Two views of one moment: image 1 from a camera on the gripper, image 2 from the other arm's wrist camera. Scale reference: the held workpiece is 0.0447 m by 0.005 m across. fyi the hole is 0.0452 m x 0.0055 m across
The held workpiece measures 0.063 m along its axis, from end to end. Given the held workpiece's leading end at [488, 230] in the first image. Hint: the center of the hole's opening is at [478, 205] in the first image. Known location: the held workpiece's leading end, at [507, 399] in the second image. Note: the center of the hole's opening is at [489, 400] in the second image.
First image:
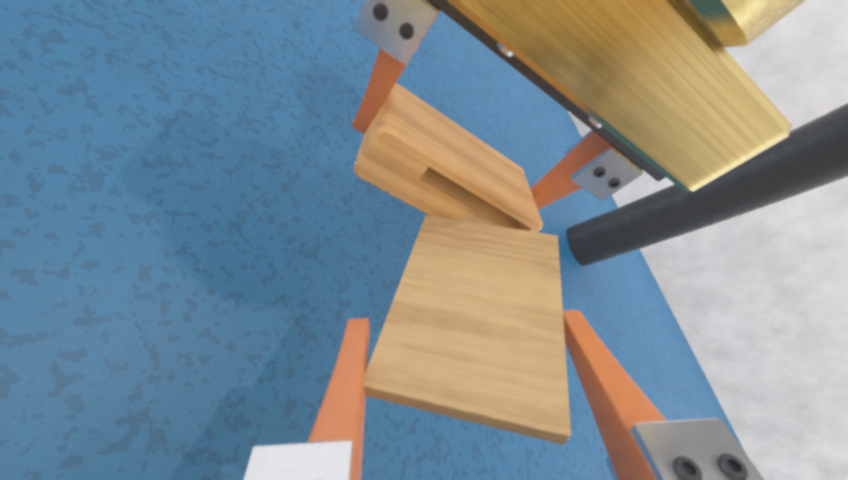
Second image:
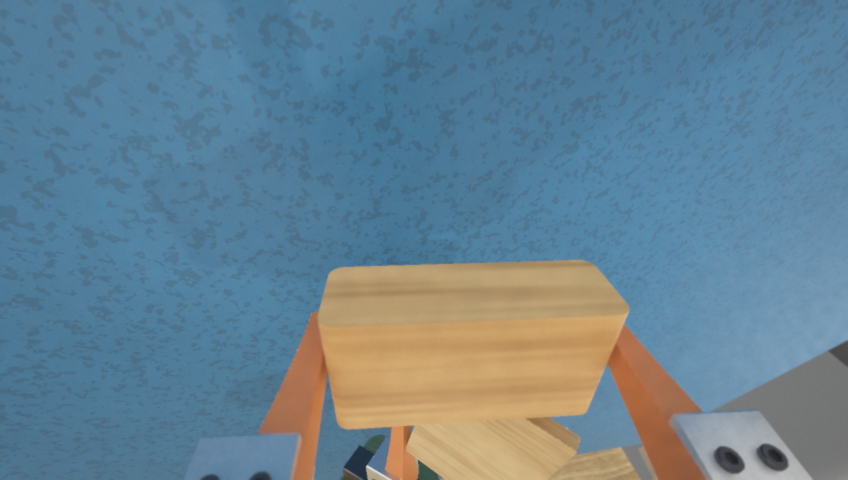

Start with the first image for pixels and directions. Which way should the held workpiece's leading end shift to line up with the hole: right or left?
Left
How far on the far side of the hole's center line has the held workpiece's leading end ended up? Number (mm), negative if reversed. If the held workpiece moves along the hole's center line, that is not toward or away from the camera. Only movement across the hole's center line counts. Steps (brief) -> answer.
The first image: leading end at [488, 230], hole at [478, 205]
The second image: leading end at [507, 399], hole at [489, 400]
Let g be the gap along the axis, d the offset away from the first image's camera, and s the offset to the right in the first image
s ≈ 1.9 mm
In the first image it looks 9.1 mm out along the axis: 0.6 g + 0.8 d - 0.01 s = 9.1
In the second image it looks -1.7 mm out along the axis: 0.58 g - 0.73 d + 0.35 s = -1.7
Solving: g = 5.3 mm, d = 7.4 mm
So: 7.4
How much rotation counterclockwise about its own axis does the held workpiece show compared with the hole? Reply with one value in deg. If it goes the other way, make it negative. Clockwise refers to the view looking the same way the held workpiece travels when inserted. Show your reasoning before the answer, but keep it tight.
Across its leading end, its midline runs from [425, 220] to [555, 240]
Matched to the hole, that would run from [436, 193] to [536, 264]
So it's rolled about 33° counterclockwise
So: 33
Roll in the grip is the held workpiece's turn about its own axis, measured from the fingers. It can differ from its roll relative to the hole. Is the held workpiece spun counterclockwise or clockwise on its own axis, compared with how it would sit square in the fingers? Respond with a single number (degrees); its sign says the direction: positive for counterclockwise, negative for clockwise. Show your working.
Across its leading end, its midline runs from [425, 220] to [555, 240]
Square in the fingers, that would run from [425, 219] to [555, 241]
So it's rolled about 1° counterclockwise
So: 1
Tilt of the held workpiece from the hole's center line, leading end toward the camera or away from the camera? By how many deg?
Away, 3 degrees
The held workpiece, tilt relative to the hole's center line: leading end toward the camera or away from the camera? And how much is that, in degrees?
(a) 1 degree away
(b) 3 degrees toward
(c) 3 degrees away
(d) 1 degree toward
c
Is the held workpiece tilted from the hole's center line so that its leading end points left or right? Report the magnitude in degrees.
Right, 12 degrees
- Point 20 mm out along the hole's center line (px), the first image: [485, 244]
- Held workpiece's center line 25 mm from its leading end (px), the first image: [480, 283]
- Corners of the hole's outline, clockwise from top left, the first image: [428, 166], [531, 228], [520, 238], [419, 178]
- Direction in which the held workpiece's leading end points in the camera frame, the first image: [0.23, -0.65, 0.72]
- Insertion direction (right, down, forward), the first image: [0.02, -0.67, 0.74]
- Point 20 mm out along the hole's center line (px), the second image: [482, 439]
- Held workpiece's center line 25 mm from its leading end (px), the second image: [482, 436]
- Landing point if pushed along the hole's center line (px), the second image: [509, 387]
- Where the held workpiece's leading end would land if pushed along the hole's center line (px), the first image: [486, 220]
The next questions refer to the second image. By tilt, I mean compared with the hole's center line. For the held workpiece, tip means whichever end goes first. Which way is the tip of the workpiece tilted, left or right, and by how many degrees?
Right, 12 degrees
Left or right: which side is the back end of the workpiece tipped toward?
Left
